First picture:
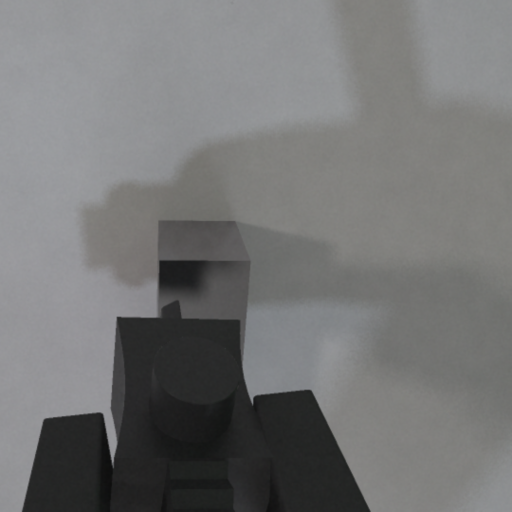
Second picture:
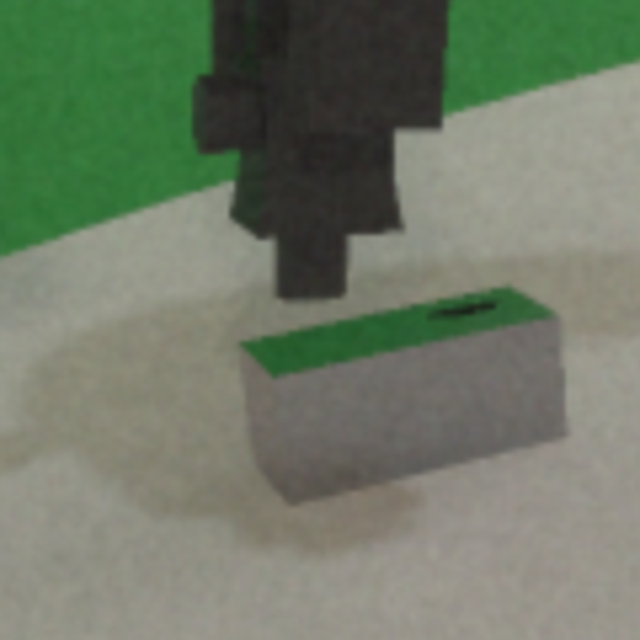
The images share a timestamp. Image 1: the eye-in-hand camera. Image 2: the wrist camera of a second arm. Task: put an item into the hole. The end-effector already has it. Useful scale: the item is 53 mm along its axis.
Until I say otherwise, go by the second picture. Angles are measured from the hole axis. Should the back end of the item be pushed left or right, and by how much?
Left, 6°

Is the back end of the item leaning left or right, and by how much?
Right, 6°

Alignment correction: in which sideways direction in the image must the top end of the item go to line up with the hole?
Left

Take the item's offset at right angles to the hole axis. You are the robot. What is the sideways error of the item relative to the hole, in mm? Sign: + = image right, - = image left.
-23.9 mm

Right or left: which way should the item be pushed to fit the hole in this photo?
It should be pushed to the right.

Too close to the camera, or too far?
Too close.

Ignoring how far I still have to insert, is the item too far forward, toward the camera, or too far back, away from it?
It's too far forward.

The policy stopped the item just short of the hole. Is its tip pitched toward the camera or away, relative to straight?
Its tip is pitched toward the camera.

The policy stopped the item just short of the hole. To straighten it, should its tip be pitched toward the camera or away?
Its tip should be pitched away from the camera.

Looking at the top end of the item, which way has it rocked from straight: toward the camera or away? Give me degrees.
Away from the camera, 5°
